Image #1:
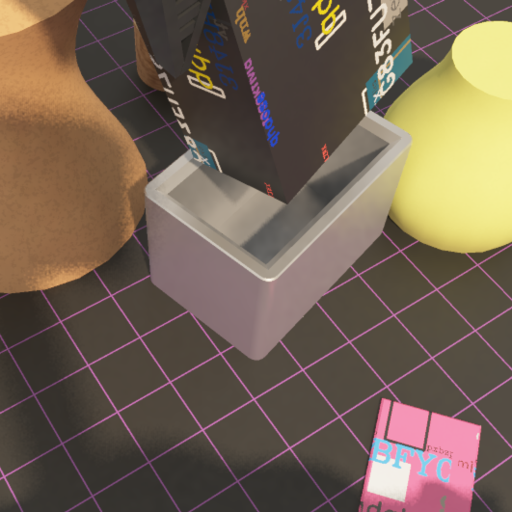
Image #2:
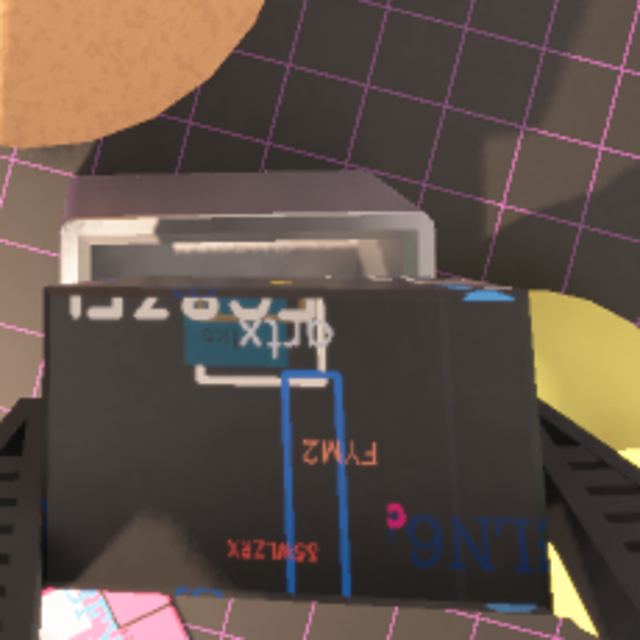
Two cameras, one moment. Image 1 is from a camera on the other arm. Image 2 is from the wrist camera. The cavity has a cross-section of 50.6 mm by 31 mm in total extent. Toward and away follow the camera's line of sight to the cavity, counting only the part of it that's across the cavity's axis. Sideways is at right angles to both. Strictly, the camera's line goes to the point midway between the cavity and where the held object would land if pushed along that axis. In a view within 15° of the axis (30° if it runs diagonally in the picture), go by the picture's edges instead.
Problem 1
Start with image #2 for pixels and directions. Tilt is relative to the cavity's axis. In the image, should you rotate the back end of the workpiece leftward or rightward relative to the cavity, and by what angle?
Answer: Rightward, 4.0°

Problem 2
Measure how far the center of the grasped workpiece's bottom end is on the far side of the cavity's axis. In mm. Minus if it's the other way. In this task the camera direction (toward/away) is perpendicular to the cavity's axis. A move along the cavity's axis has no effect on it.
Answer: 3

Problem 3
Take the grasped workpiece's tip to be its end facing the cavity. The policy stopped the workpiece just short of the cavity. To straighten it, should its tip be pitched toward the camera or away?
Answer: Its tip should be pitched toward the camera.

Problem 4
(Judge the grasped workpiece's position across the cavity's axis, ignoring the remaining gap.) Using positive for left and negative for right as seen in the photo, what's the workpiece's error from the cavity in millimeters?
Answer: -4 mm

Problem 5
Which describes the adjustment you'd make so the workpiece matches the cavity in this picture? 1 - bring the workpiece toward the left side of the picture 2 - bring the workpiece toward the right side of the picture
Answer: 1

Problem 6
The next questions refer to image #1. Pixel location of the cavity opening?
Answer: x=282, y=162

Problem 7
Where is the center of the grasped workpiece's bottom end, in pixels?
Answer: x=303, y=113

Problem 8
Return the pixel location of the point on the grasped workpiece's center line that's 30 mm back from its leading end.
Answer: x=277, y=10

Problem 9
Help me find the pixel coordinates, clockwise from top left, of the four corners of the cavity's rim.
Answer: x=167, y=188, x=295, y=80, x=391, y=138, x=266, y=259

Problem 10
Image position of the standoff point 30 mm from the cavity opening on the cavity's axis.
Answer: x=295, y=70

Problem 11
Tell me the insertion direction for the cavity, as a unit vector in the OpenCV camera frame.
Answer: [-0.02, 0.54, 0.84]

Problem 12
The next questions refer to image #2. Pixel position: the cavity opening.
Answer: x=249, y=341

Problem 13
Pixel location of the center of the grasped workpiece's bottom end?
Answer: x=294, y=375

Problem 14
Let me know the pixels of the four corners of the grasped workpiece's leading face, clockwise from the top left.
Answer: x=140, y=282, x=449, y=284, x=462, y=477, x=141, y=466

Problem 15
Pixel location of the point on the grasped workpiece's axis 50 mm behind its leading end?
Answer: x=285, y=423

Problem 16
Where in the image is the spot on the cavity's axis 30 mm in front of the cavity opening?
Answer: x=277, y=413

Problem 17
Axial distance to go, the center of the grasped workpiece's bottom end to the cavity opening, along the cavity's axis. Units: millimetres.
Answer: 14 mm

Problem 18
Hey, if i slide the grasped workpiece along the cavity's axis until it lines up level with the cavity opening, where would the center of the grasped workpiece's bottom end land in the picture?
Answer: x=280, y=346

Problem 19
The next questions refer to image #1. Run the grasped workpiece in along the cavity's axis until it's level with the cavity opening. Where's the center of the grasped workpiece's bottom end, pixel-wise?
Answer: x=296, y=153

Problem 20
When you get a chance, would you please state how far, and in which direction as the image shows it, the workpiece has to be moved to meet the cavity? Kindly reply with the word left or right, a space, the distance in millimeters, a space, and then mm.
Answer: left 3 mm

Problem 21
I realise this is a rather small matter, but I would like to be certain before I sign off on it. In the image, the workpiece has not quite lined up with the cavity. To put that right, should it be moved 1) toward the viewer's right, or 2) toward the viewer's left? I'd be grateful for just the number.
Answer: 2
